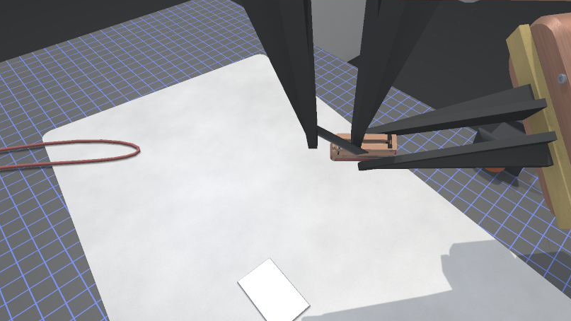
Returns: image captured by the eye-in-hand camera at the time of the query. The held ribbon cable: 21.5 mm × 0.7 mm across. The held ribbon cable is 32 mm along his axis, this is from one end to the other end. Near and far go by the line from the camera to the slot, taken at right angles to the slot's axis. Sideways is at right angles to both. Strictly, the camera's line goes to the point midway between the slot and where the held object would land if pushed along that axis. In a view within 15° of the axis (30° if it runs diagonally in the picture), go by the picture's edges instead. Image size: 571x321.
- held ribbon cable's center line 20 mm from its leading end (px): [339, 141]
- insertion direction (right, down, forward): [-0.09, 0.23, 0.97]
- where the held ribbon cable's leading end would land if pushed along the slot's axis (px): [334, 145]
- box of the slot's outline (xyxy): [343, 139, 390, 143]
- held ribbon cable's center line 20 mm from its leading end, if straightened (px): [339, 132]
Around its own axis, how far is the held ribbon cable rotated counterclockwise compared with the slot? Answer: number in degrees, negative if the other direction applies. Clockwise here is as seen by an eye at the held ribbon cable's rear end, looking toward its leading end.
-26
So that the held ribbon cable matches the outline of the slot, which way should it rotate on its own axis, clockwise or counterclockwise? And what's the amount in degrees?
26 deg counterclockwise
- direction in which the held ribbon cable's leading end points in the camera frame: [-0.10, 0.05, 0.99]
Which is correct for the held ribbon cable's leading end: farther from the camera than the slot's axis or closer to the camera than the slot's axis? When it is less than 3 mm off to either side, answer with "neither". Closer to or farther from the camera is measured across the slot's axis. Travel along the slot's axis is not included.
closer
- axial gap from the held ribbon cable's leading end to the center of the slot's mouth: 3.0 mm
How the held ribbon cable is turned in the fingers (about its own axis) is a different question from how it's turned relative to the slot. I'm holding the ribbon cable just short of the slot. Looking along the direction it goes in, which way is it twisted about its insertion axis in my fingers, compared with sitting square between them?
Clockwise
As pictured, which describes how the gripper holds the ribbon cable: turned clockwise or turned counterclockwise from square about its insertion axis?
It's held turned clockwise from square.
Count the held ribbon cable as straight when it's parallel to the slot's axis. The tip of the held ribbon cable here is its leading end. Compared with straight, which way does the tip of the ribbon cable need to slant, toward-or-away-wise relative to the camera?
Toward the camera
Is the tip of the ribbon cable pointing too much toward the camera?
No
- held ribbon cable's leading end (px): [334, 143]
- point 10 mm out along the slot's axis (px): [371, 136]
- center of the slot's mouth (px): [367, 141]
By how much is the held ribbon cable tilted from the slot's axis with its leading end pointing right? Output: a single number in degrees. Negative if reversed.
-5
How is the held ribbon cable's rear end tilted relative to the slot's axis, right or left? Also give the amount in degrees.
5 deg right
